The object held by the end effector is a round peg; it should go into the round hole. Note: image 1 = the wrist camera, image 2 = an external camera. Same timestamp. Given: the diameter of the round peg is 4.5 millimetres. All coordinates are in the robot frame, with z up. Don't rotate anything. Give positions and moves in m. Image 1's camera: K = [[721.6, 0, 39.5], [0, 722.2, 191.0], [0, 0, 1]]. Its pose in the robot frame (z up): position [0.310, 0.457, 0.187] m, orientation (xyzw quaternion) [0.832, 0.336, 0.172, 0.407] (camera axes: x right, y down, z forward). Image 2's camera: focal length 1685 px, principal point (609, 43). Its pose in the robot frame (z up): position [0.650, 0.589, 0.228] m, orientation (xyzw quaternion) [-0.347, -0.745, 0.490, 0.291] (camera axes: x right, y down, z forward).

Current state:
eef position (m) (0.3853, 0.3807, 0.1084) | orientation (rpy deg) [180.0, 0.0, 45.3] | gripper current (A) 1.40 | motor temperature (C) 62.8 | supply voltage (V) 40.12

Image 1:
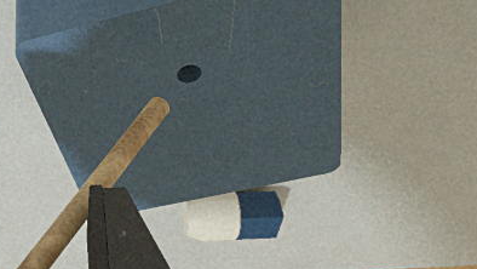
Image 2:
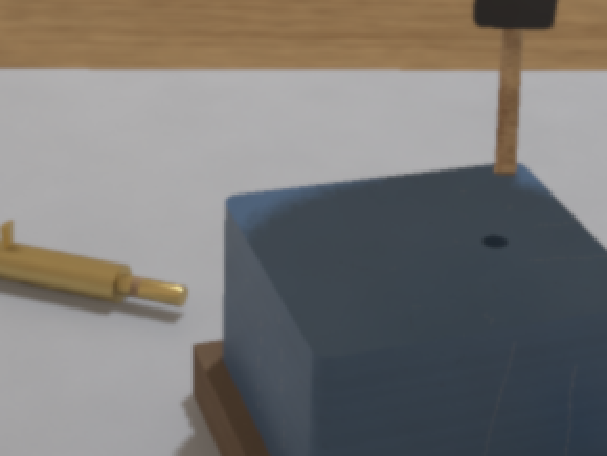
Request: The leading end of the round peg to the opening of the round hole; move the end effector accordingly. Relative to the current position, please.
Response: (0.0070, 0.0042, -0.0113)
